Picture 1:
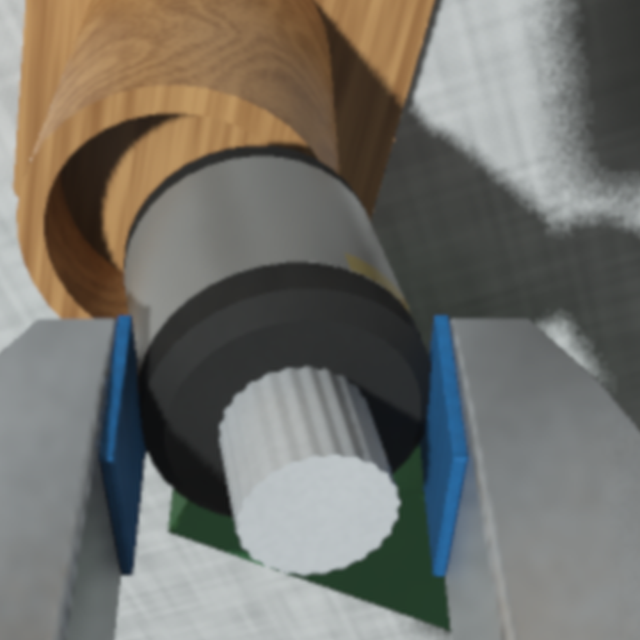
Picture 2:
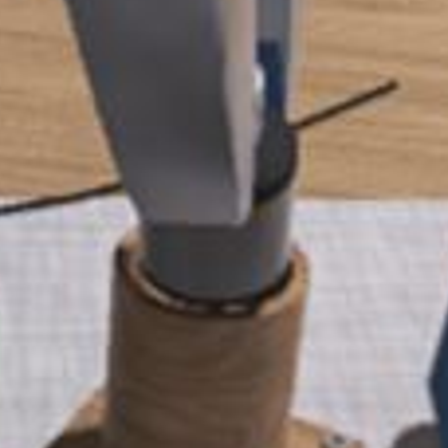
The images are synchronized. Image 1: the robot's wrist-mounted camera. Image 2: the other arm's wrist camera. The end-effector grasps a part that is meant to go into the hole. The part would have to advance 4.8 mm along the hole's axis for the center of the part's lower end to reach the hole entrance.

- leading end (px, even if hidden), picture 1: (246, 250)
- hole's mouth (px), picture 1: (180, 240)
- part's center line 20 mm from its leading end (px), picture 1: (274, 352)
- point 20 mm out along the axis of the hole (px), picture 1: (167, 337)
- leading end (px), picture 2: (211, 265)
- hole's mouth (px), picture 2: (211, 263)
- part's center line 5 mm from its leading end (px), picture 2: (212, 246)
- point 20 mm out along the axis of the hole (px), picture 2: (220, 175)
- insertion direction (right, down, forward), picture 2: [-0.01, 0.82, 0.58]
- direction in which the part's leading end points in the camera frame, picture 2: [0.05, 0.71, 0.70]
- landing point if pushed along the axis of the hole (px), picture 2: (209, 286)
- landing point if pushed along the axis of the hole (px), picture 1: (247, 228)
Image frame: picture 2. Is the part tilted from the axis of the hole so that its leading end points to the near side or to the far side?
far side
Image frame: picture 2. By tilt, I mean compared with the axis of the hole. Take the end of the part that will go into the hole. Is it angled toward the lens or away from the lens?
Away from the lens
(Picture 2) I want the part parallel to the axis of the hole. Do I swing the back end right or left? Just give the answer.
right
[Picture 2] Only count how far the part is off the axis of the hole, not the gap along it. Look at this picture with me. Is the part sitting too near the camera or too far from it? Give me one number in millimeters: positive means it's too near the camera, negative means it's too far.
+8.1 mm
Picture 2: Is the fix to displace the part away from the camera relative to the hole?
Yes
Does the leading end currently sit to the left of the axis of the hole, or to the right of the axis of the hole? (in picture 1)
right
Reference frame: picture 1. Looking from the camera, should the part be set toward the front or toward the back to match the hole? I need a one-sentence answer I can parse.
It should be set toward the back.
